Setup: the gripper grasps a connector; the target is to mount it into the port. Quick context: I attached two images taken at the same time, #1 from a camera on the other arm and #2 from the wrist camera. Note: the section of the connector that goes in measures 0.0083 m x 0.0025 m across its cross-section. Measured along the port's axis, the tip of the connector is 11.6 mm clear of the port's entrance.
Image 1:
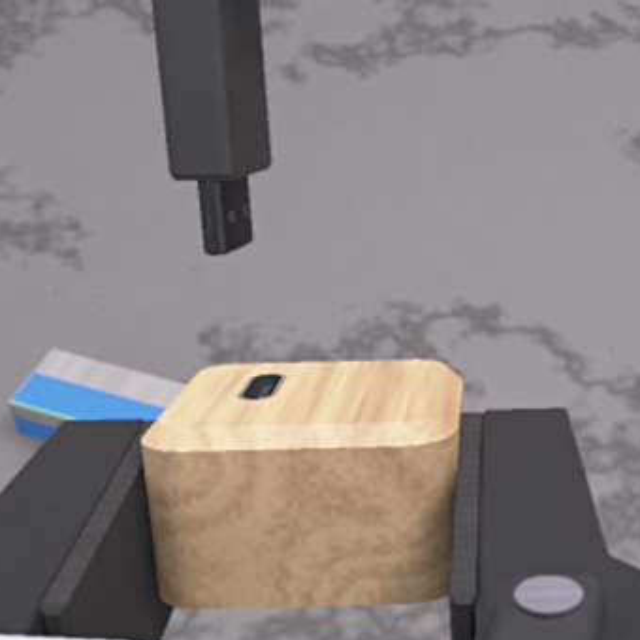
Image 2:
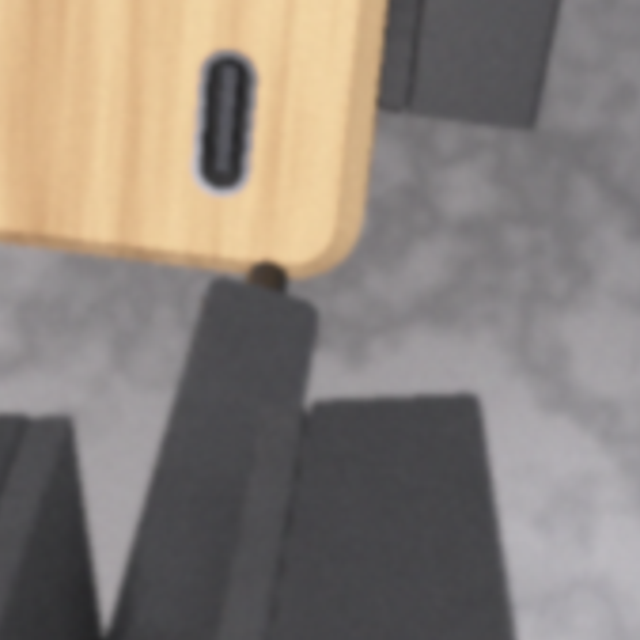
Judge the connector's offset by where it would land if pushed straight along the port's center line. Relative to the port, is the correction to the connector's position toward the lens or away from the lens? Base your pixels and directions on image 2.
Toward the lens
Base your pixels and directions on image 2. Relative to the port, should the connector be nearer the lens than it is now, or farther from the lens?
Nearer
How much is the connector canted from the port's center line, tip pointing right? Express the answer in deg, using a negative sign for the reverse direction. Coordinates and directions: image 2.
0
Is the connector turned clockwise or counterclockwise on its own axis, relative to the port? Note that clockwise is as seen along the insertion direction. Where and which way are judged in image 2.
Clockwise
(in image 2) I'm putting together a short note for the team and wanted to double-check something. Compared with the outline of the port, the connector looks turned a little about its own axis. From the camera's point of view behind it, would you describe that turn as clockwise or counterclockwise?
Clockwise
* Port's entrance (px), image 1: (262, 386)
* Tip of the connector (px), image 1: (229, 248)
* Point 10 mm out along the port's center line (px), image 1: (252, 279)
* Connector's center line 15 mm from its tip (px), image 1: (214, 85)
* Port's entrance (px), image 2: (225, 123)
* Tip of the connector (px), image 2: (254, 322)
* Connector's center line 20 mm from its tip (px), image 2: (218, 477)
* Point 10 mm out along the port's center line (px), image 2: (207, 181)
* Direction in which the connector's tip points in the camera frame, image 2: [-0.03, -0.46, 0.89]
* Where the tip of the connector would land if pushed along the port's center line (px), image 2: (272, 248)
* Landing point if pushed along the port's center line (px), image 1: (240, 366)
